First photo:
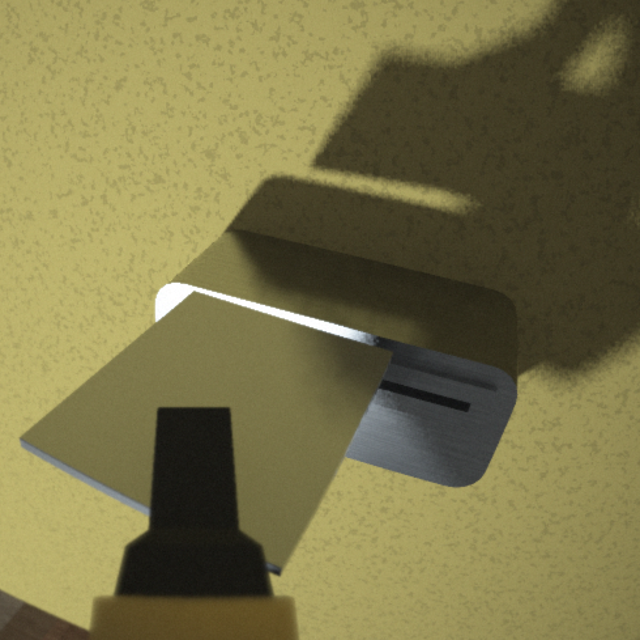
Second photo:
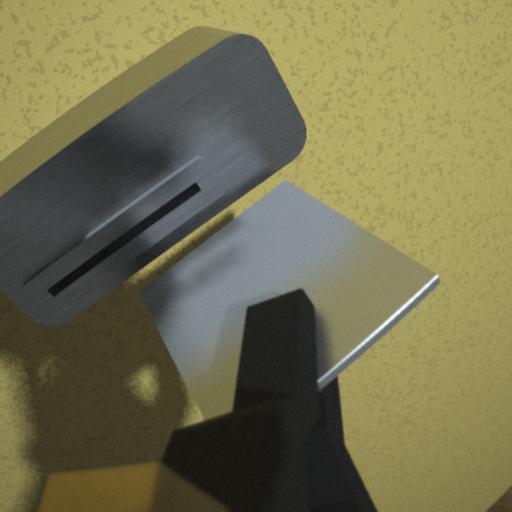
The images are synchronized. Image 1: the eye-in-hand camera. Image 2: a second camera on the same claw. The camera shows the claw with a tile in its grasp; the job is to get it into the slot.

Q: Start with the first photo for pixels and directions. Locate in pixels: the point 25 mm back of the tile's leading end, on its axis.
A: (245, 376)

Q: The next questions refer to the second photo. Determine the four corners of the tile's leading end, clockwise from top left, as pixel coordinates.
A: (139, 291), (285, 179), (288, 185), (144, 297)

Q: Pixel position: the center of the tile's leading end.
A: (215, 238)

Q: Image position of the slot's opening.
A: (122, 240)

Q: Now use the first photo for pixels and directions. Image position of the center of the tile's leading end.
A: (288, 323)

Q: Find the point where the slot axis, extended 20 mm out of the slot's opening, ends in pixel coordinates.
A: (352, 427)

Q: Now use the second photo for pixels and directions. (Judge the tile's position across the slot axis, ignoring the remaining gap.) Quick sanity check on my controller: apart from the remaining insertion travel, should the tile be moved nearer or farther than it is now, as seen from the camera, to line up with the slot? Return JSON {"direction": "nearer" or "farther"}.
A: {"direction": "nearer"}

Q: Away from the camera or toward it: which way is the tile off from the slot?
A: away

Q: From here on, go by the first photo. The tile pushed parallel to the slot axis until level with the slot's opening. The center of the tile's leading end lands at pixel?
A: (295, 313)

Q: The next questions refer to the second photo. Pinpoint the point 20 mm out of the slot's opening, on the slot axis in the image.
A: (132, 273)

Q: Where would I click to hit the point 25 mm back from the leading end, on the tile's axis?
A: (248, 274)

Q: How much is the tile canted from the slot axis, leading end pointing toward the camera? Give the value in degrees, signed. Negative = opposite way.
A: -1

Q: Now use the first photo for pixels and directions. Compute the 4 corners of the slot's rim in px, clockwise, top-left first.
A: (273, 348), (471, 403), (467, 412), (272, 357)

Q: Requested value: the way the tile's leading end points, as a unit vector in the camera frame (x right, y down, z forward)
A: [0.51, -0.41, 0.76]

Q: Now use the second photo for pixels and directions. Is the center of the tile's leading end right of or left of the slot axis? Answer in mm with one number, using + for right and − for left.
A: 26

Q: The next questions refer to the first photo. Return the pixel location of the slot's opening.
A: (369, 380)

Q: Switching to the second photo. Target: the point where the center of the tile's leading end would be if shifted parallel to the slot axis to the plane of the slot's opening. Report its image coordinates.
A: (209, 230)

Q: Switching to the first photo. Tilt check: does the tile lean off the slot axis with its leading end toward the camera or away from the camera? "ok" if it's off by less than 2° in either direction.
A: ok

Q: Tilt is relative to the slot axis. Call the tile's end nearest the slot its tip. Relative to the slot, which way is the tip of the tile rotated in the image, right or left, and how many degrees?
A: Right, 3 degrees

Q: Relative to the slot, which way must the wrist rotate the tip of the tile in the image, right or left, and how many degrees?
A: Left, 3 degrees
